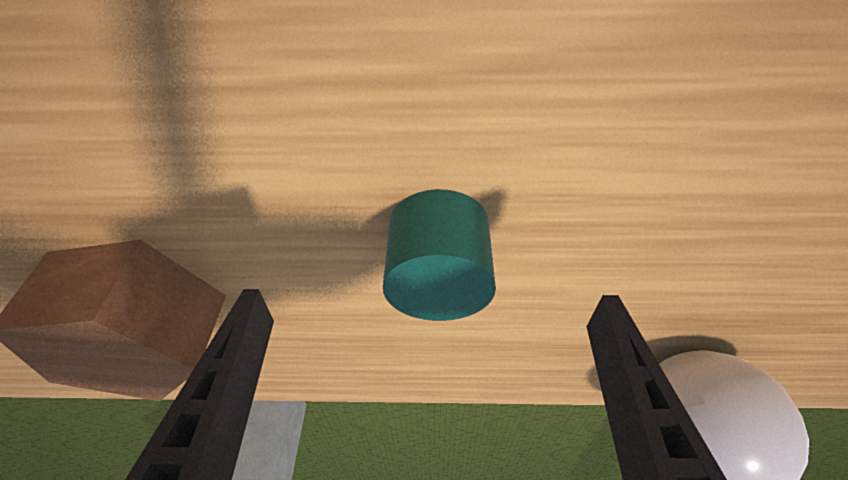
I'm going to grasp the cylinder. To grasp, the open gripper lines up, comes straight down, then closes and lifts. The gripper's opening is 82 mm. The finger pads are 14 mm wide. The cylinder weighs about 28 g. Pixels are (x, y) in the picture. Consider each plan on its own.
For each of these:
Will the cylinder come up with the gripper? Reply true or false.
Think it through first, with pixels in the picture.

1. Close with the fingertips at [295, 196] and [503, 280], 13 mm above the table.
Way in: clear.
The fingers overlap it by 17 mm from their tips.
Width at the pads: 36 mm
Once gripped, the pads press on it head-on.
Weight: about 28 g
Center of mass: [438, 256], 1 mm horizontally from the middle of where it's gripped
The pads can hold that.
Answer: true

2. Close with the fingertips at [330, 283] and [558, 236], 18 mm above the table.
Way in: clear.
The fingers overlap it by 11 mm from their tips.
Width at the pads: 36 mm
Once gripped, the pads press on it head-on.
Weight: about 28 g
Center of mass: [438, 256], 2 mm horizontally from the middle of where it's gripped
The pads can hold that.
Answer: true

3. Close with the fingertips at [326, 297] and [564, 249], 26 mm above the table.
Way in: clear.
The fingers overlap it by 4 mm from their tips.
Width at the pads: 36 mm
Once gripped, the pads press on it head-on.
Weight: about 28 g
Center of mass: [438, 256], 4 mm horizontally from the middle of where it's gripped
The pads can hold that.
Answer: true

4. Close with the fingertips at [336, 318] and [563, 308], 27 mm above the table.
Way in: clear.
The fingers overlap it by 2 mm from their tips.
They meet a corner or a slope.
That's too steep for friction to hold.
Answer: false

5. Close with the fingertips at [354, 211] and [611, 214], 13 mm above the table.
Way in: clear.
The fingers overlap it by 17 mm from their tips.
They only catch its edge, so the first finger pushes it aside.
Answer: false

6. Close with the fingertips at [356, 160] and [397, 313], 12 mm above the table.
Way in: clear.
The fingers overlap it by 18 mm from their tips.
They meet a corner or a slope.
That's too steep for friction to hold.
Answer: false

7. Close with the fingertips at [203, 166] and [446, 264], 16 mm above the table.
Way in: a finger hits the cylinder at [444, 306].
Answer: false

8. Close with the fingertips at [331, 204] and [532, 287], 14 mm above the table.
Way in: clear.
The fingers overlap it by 16 mm from their tips.
Width at the pads: 36 mm
Once gripped, the pads press on it head-on.
Weight: about 28 g
Center of mass: [438, 256], 3 mm horizontally from the middle of where it's gripped
The pads can hold that.
Answer: true
